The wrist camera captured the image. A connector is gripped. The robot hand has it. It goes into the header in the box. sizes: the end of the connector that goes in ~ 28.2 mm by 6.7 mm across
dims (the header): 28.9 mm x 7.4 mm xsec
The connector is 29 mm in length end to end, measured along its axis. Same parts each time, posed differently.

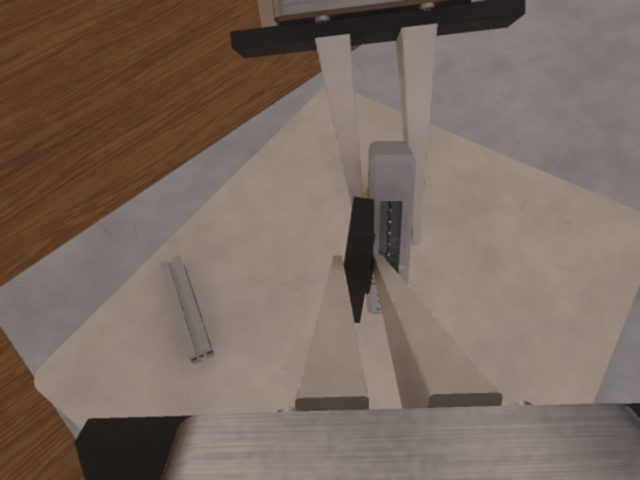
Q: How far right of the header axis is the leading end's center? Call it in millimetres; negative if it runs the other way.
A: -10.8
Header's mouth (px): (389, 240)

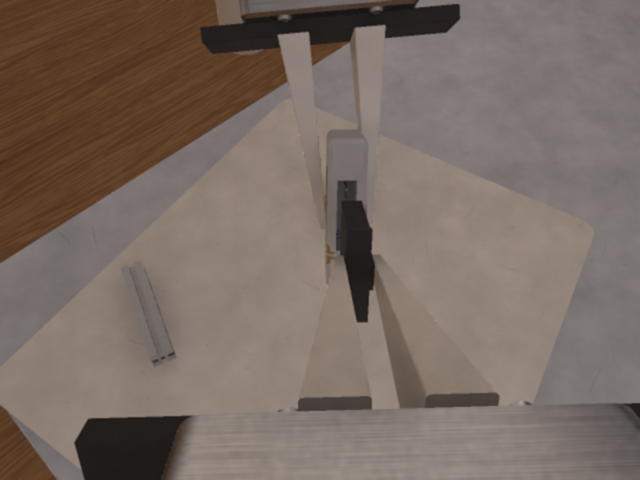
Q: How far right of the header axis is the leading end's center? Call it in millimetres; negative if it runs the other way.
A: -0.1
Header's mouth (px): (346, 216)
